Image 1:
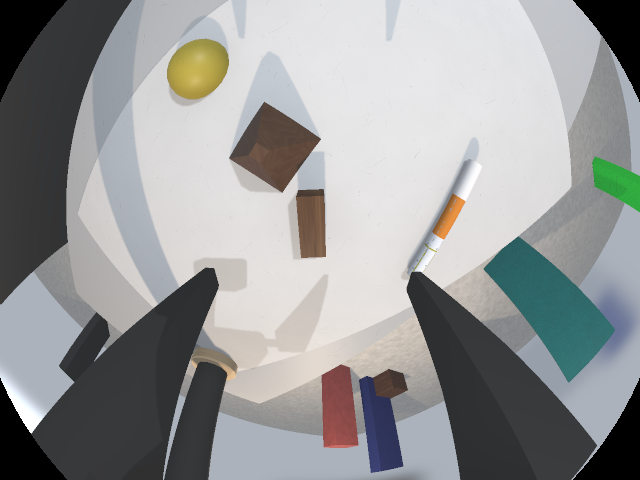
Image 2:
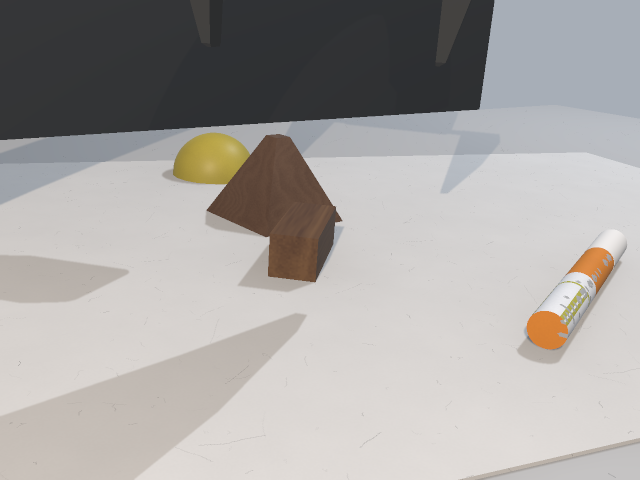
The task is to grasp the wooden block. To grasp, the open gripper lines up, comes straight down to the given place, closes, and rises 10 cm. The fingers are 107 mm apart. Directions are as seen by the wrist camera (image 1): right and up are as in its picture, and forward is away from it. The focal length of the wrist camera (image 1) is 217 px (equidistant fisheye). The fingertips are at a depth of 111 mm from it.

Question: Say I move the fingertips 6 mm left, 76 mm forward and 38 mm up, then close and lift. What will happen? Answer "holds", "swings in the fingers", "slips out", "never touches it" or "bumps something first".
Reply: holds

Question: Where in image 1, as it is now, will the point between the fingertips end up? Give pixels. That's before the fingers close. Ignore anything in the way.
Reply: (308, 220)

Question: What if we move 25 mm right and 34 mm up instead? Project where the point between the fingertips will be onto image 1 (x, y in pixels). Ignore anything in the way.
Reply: (360, 215)

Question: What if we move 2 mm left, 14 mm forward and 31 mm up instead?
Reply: (310, 222)

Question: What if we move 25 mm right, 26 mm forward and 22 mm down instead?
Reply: (352, 305)

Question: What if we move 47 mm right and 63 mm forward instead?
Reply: (372, 265)

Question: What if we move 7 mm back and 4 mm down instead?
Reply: (312, 291)

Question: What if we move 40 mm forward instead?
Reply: (314, 270)

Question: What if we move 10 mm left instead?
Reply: (294, 280)

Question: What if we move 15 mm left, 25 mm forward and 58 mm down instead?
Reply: (292, 354)
